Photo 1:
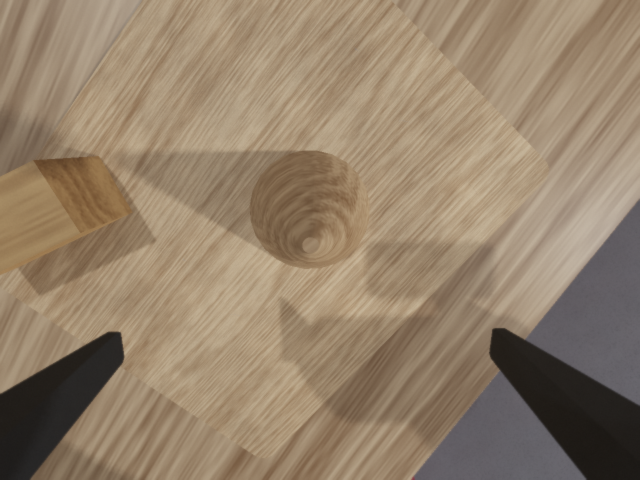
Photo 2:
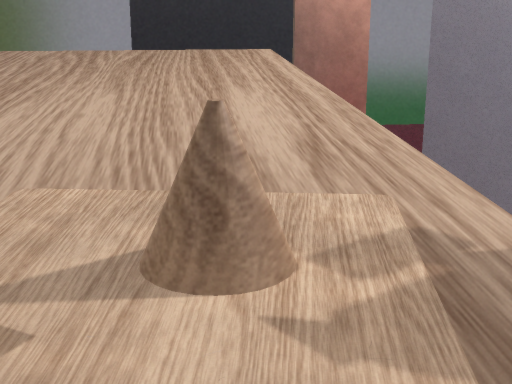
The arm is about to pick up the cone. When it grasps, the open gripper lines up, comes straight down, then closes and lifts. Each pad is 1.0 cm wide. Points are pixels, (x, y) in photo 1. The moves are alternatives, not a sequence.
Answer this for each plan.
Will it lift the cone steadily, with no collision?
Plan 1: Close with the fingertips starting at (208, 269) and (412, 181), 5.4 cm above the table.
Yes.
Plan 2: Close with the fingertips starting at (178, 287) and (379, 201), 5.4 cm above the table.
Yes.
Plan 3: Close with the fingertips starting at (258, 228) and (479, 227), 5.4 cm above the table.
Yes.
